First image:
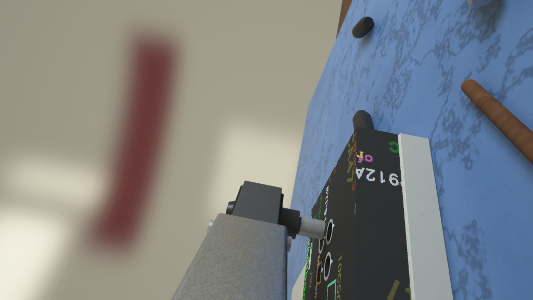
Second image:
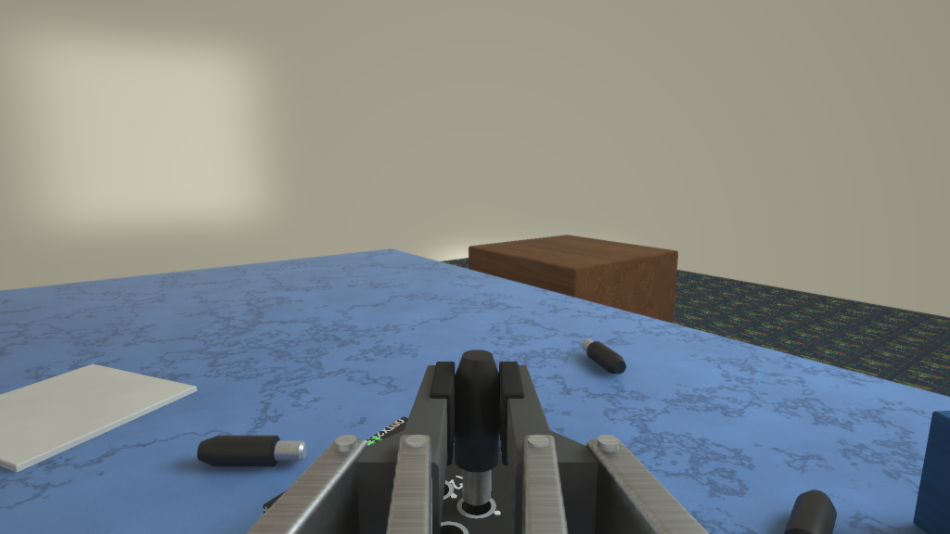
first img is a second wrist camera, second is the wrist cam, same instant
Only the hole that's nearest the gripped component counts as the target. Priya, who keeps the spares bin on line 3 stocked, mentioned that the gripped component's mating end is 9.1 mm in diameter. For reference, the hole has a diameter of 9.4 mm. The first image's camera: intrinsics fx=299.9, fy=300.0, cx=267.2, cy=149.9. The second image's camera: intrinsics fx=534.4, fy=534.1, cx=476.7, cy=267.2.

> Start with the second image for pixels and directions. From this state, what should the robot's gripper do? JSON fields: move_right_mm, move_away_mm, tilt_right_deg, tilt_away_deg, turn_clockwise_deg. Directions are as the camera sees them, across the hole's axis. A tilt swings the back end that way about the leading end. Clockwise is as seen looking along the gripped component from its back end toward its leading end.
{"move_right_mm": 0.0, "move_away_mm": 0.0, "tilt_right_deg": 0, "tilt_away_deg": 0, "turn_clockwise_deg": 0}

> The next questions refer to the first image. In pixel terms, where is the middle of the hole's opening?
x=329, y=231

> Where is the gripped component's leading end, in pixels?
x=325, y=230

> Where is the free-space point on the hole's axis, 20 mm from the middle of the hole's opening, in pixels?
x=288, y=223

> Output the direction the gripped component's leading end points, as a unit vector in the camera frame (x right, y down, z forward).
[0.98, 0.20, -0.02]

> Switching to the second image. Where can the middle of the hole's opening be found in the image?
x=476, y=505

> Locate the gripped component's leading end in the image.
x=476, y=499

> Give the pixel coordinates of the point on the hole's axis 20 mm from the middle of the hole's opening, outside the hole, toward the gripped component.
x=476, y=448

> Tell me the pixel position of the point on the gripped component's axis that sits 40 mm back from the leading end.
x=477, y=381

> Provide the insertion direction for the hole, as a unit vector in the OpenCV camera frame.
[0.00, 0.98, 0.19]

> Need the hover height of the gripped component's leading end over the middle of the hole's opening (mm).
2.1 mm

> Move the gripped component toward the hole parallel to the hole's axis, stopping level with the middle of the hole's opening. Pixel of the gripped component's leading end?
x=476, y=505

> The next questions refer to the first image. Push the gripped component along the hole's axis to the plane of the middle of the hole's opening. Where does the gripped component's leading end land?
x=329, y=231

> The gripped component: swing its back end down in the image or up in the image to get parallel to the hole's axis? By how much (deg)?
0°
